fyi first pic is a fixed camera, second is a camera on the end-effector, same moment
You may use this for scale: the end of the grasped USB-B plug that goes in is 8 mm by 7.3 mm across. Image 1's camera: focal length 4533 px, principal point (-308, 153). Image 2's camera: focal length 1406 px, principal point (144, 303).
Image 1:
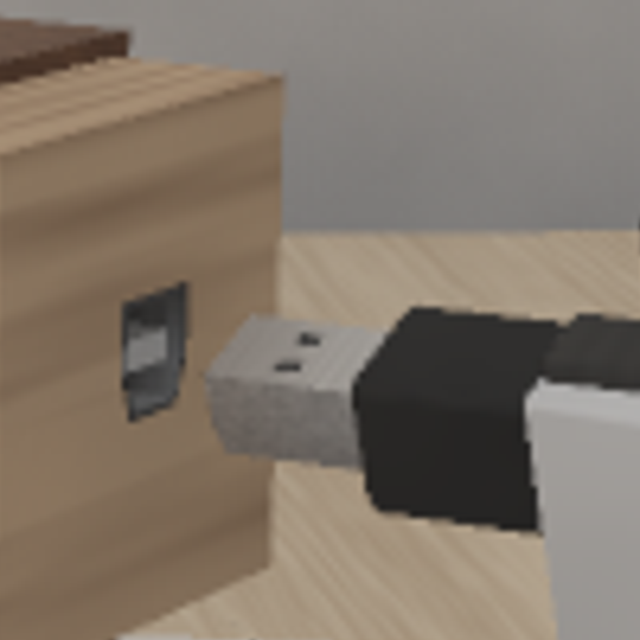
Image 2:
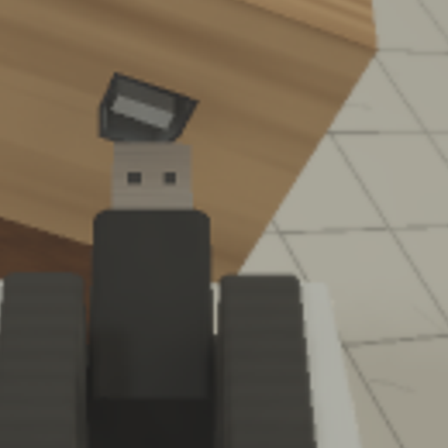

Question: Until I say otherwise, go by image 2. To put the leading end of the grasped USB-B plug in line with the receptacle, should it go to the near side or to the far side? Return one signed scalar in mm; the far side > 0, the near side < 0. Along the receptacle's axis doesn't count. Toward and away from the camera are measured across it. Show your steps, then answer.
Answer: Image 2: tip at (152, 169), receptacle at (142, 116)
Image 1: tip at (232, 387), receptacle at (154, 353)
Let g be the gap along the axis, d the offset away from image 2's camera, and s the offset to the right in image 2
s ≈ 1.4 mm
In image 2 it looks 5.4 mm out along the axis: 0.62 g + 0.79 d - 0.01 s = 5.4
In image 1 it looks 5.8 mm out along the axis: 0.88 g + 0.26 d + 0.39 s = 5.8
Solving: g = 5.1 mm, d = 2.8 mm
So: -2.8

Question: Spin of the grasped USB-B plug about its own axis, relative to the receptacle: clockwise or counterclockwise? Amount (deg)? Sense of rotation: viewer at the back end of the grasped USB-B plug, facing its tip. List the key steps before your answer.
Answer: Across its tip, its midline runs from (114, 169) to (190, 169)
Matched to the receptacle, that would run from (116, 158) to (187, 179)
So it's rolled about 21° counterclockwise
So: counterclockwise, 21°

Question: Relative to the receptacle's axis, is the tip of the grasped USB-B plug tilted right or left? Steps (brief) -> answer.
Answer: Tip at (152, 169)
30 mm back along its center line: (151, 384)
If it were straight, that would be at (140, 383)
The difference has a component of 10.7 px right
At about 11.04 px/mm, that's 10.7 / 11.04 = 1.0 mm
Its back end leans asin(1.0 / 30) = 2° that way, so its tip points left
So: left

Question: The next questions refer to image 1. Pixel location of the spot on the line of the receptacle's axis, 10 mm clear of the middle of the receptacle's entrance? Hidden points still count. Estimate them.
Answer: (281, 371)

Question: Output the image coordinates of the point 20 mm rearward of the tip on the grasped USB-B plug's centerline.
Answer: (498, 421)

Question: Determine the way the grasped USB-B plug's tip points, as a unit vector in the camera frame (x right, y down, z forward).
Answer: [-0.84, -0.09, 0.53]

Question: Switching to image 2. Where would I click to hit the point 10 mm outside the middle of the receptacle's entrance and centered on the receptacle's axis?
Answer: (138, 178)

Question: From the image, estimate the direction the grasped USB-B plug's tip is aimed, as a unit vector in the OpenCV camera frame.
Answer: [0.01, -0.72, 0.70]

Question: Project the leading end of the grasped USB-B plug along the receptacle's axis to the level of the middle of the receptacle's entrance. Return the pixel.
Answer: (153, 138)

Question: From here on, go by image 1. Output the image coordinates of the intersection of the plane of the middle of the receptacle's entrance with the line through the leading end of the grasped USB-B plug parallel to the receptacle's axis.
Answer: (168, 378)
